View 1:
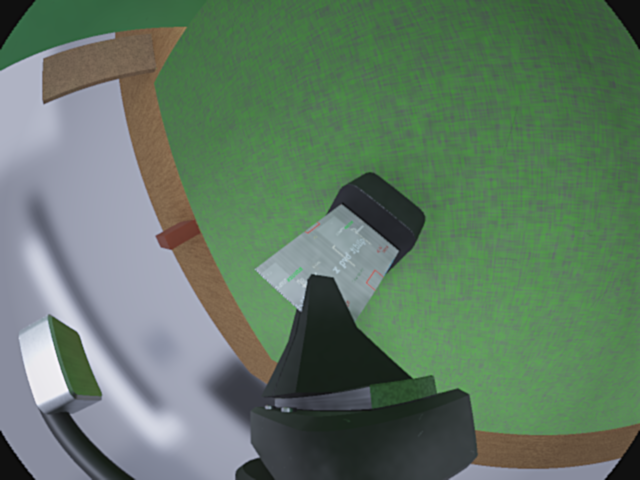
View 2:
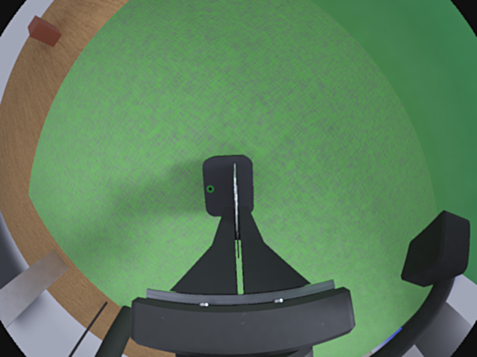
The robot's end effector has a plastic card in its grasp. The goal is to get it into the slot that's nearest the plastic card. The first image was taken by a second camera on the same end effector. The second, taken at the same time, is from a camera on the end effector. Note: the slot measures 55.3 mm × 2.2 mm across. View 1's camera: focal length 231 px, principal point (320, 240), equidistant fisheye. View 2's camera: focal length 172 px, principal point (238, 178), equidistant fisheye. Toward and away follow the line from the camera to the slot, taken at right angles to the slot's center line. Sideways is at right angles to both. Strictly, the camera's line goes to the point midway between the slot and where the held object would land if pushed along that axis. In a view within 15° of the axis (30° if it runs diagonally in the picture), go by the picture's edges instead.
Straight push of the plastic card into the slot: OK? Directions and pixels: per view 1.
Yes. It's lined up and straight, so guide it straight in.
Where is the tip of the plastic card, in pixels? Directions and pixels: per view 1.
(369, 227)
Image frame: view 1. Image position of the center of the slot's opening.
(370, 226)
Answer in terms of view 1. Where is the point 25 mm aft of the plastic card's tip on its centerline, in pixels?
(354, 244)
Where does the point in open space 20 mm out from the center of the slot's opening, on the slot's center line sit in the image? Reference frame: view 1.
(359, 239)
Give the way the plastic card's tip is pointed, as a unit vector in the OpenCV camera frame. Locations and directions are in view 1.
[0.55, -0.47, 0.69]
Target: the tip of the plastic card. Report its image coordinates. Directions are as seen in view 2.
(236, 188)
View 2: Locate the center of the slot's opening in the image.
(236, 187)
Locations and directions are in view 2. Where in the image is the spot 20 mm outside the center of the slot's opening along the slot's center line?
(236, 192)
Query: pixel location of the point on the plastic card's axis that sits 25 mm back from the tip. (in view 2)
(236, 194)
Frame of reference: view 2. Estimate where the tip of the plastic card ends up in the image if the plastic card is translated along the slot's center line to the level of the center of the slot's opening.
(236, 187)
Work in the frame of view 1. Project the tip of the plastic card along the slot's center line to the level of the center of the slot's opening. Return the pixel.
(370, 226)
